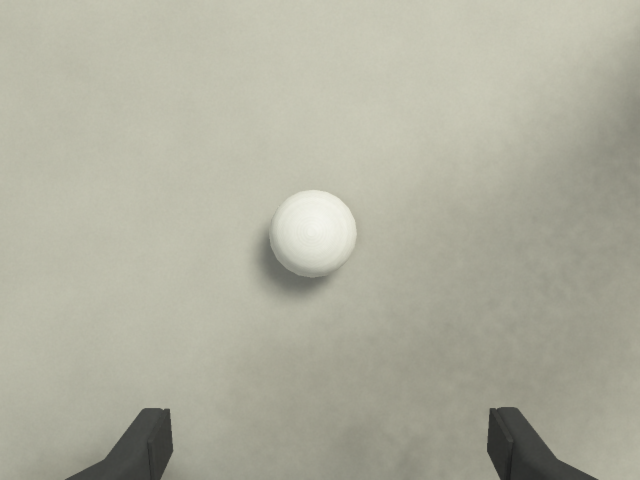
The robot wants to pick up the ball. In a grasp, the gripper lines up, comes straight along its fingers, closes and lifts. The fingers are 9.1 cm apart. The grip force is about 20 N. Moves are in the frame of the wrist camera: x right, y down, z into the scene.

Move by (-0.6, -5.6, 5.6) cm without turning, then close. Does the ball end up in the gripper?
Yes.

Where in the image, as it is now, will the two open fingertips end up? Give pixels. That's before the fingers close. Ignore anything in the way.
(195, 237) and (427, 236)
